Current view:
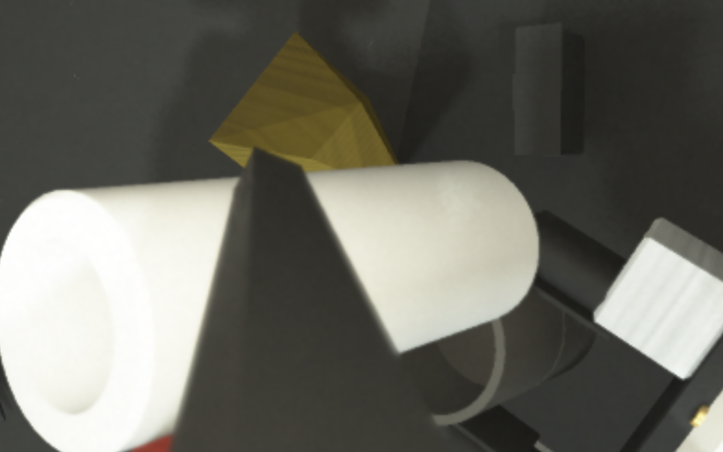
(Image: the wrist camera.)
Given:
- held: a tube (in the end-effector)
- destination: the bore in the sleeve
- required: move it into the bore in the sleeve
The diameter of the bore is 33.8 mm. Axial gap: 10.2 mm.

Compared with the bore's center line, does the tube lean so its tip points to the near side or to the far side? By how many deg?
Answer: 1 deg to the near side
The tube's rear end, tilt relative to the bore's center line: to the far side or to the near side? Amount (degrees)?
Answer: 1 deg to the far side
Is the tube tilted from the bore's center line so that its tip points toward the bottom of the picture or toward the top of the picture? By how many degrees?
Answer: 1 deg up
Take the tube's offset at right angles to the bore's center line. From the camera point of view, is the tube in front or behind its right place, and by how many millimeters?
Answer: In front, 21.7 mm
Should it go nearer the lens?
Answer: No
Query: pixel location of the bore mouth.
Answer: [426, 337]
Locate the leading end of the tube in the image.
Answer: [463, 241]
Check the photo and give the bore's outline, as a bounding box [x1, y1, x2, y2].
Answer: [364, 260, 495, 414]
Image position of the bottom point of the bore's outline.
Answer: [447, 414]
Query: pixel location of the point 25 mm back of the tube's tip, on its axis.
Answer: [391, 256]
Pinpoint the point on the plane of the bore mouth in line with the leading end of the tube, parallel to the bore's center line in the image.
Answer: [488, 237]
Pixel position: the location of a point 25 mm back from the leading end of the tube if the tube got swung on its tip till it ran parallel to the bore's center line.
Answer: [392, 253]
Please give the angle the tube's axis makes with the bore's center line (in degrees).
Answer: 2
